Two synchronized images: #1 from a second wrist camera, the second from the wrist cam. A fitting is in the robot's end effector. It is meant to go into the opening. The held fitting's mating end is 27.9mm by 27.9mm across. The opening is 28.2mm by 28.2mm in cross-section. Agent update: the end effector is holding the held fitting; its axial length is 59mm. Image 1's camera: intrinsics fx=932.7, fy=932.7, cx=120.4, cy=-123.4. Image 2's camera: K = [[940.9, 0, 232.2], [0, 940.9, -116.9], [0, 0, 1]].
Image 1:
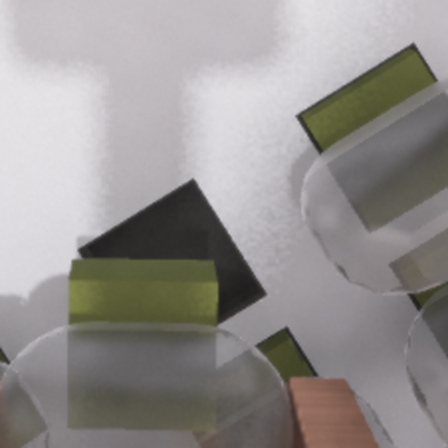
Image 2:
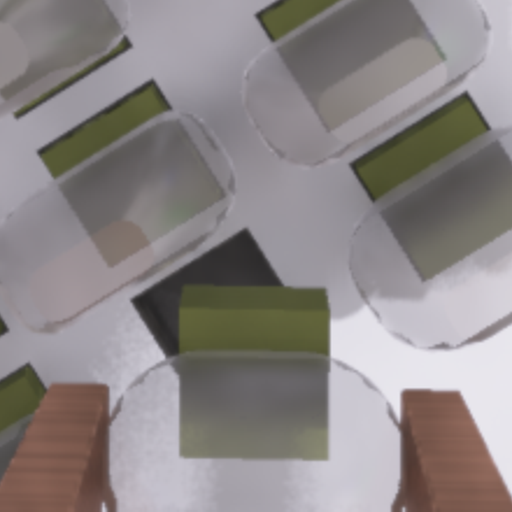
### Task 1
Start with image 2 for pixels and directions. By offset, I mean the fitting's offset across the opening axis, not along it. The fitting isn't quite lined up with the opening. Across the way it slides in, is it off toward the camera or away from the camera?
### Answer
toward
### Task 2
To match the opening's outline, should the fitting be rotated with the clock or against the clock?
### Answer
against
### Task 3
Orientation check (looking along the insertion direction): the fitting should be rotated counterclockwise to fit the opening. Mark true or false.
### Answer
True
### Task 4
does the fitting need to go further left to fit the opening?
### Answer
yes
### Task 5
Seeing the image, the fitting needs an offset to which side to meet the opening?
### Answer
The left
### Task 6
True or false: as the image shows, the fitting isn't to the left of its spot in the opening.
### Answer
True
